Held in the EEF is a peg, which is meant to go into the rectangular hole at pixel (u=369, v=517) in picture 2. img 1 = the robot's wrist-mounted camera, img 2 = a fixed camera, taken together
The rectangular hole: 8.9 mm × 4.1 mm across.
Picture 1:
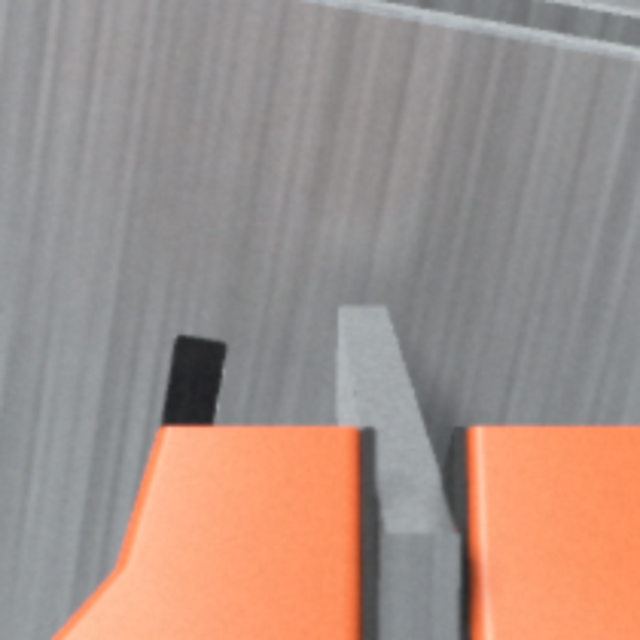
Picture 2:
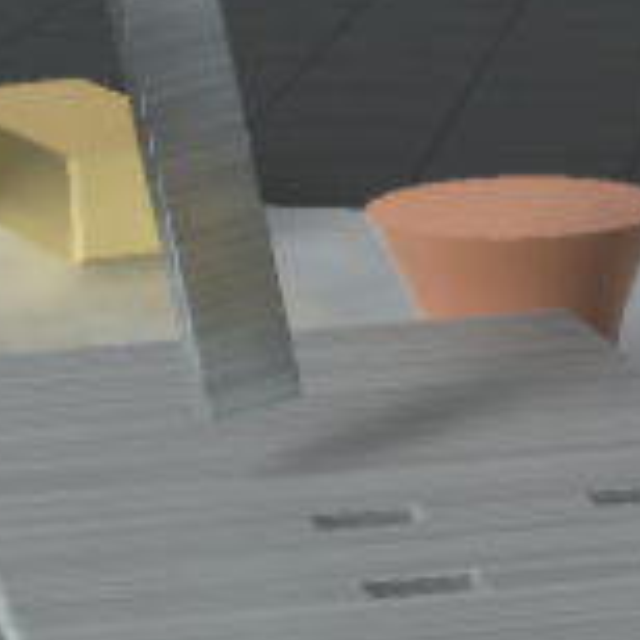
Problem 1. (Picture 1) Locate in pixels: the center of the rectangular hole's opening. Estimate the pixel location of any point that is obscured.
(193, 393)
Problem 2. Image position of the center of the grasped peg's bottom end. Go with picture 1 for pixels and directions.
(361, 363)
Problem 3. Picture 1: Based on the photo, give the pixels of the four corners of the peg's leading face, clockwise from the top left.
(337, 306), (387, 306), (385, 419), (336, 419)
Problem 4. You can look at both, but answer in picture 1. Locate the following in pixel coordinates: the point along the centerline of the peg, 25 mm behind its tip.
(376, 431)
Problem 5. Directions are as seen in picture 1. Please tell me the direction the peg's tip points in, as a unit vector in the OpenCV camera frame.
[0.00, -0.30, 0.95]
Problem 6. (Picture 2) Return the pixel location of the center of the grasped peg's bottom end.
(249, 405)
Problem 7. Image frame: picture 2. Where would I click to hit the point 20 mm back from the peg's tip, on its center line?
(200, 175)
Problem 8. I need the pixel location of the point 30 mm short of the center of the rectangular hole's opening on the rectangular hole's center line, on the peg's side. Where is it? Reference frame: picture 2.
(354, 149)
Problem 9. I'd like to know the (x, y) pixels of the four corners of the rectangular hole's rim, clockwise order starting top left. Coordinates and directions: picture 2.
(309, 514), (417, 505), (430, 519), (320, 529)
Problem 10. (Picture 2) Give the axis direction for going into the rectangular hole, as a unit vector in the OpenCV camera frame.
[0.05, 0.99, 0.12]
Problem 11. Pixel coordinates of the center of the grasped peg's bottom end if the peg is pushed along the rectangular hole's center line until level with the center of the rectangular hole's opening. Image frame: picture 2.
(253, 484)
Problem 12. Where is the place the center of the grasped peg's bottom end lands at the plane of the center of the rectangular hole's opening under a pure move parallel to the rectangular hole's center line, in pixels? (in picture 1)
(360, 334)
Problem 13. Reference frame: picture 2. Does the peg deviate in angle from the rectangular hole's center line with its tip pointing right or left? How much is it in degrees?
9.1° right
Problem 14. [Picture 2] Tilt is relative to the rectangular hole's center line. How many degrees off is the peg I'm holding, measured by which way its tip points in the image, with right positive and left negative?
9.1°
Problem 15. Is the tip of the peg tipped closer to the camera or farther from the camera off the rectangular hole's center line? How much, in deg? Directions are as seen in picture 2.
2.4° farther
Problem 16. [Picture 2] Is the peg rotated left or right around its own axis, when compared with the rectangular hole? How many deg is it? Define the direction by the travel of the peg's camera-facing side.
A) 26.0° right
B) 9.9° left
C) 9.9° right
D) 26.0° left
C
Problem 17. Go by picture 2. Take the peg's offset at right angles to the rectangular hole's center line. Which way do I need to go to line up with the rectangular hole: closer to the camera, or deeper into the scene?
Closer to the camera.
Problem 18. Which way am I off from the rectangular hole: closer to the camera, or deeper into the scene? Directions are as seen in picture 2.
Deeper into the scene.
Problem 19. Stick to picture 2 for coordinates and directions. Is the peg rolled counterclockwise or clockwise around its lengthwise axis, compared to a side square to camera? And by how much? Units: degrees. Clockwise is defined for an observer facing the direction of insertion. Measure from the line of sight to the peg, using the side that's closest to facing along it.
18.2° counterclockwise
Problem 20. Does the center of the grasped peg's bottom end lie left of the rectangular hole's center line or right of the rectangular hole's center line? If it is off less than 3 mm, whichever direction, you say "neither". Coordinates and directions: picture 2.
left
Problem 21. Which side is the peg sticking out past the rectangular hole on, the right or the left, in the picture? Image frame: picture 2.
left
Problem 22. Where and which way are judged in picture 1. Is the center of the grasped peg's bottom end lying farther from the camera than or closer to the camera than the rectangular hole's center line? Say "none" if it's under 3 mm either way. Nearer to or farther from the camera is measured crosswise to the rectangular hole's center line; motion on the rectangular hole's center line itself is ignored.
closer
